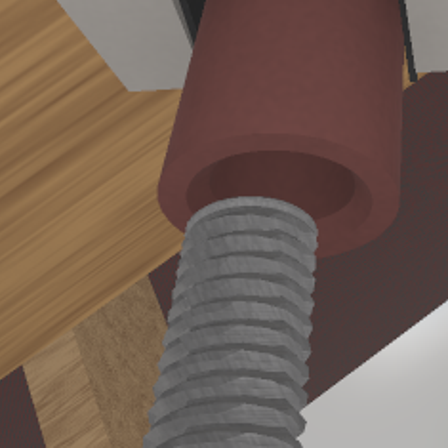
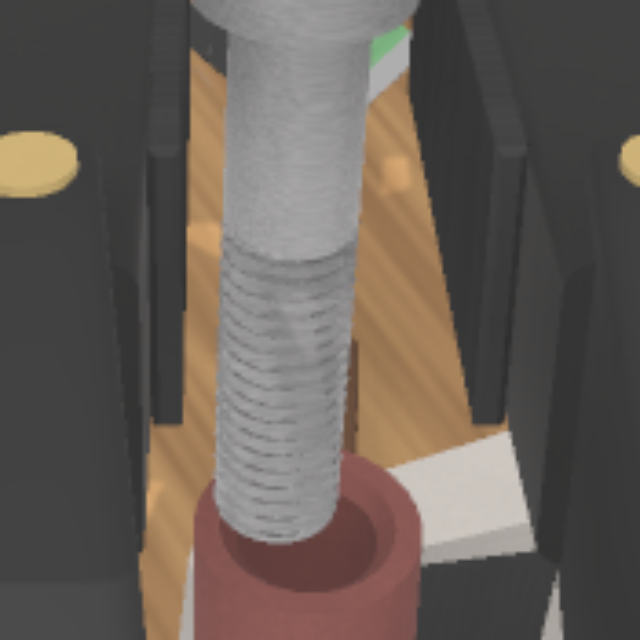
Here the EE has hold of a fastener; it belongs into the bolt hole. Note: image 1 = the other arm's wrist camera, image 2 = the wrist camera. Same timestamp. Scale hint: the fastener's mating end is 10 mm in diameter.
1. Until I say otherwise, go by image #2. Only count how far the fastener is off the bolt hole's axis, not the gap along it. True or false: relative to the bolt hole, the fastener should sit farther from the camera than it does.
False
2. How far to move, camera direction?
1.7 mm toward the camera.
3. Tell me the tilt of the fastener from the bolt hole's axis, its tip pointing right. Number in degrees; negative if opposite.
-1
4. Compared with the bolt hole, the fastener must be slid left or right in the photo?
Right
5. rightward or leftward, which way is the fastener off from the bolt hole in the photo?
leftward
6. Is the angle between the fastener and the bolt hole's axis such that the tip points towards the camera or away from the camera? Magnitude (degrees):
Away, 2°
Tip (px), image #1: (252, 229)
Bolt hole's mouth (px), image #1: (280, 202)
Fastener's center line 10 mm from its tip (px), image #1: (235, 364)
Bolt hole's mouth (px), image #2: (307, 524)
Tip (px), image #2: (275, 498)
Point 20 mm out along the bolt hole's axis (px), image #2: (314, 317)
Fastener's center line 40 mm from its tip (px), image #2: (298, 63)
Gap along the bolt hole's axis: 0.9 mm
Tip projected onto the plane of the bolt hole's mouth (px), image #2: (275, 507)
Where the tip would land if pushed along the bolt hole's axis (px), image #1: (254, 217)
